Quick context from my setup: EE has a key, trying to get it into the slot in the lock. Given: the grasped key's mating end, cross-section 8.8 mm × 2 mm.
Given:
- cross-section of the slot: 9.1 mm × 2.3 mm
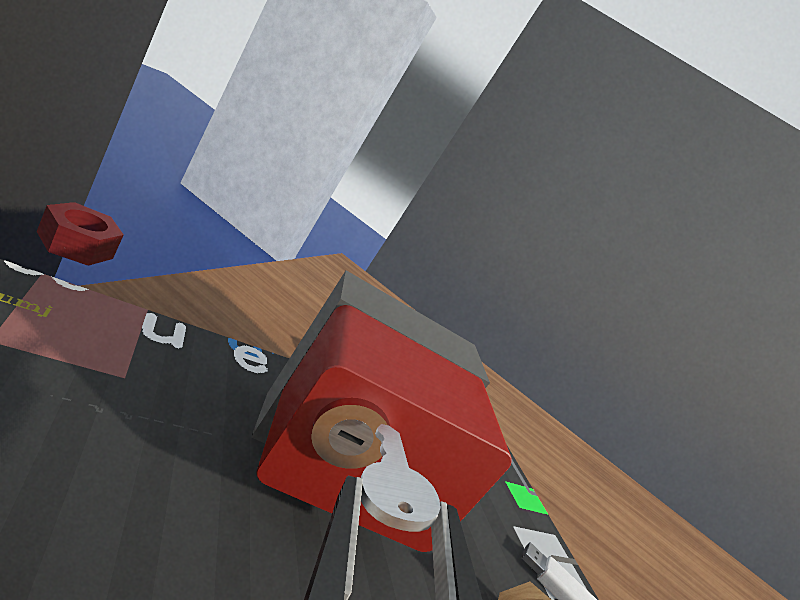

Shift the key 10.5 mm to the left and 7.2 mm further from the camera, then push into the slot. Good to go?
No. Swing the key's tail end 6.4° to the left and 4.6° further from the camera, pivoting on its tip. Twist it 12.0° clockwise, as seen from its tail end. Then make that move, and slide it straight in.
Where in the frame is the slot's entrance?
(351, 437)
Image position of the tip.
(384, 427)
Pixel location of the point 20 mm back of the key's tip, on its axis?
(393, 467)
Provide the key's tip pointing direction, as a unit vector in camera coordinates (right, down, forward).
[-0.16, -0.31, 0.94]
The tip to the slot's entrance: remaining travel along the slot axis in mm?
3.7 mm
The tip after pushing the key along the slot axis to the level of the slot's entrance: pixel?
(383, 420)
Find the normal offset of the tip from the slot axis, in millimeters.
12.7
